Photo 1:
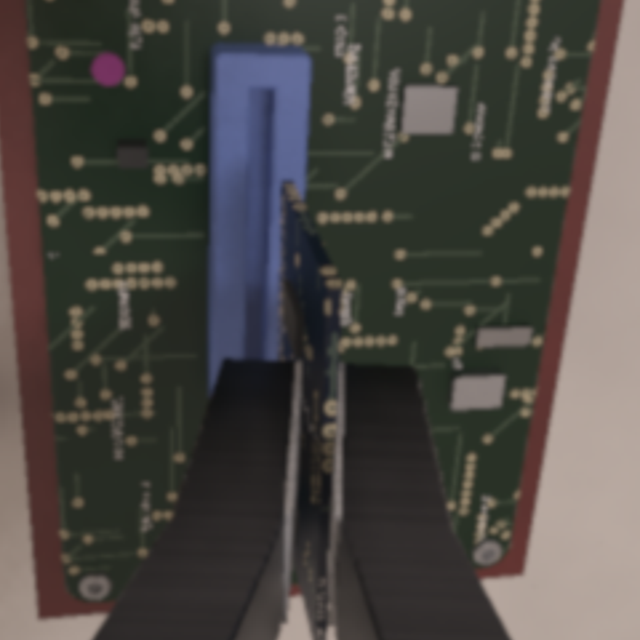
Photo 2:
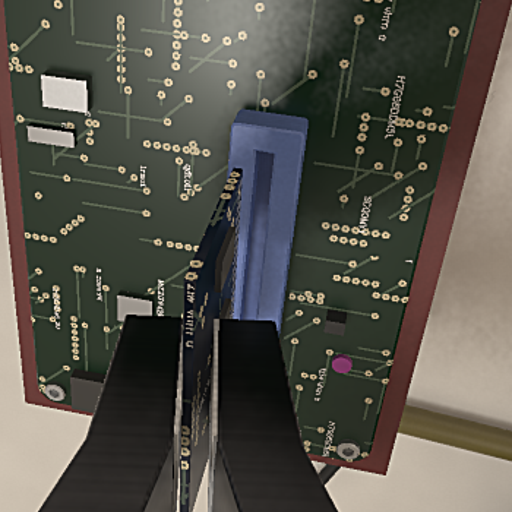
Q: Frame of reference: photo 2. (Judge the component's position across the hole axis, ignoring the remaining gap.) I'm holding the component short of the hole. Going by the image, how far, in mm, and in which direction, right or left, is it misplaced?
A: 2.6 mm, left
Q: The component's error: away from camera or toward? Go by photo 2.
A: Toward the camera.
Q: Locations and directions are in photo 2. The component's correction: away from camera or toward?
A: Away from the camera.
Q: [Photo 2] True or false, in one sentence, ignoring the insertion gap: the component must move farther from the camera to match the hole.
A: True, it must move farther from the camera.
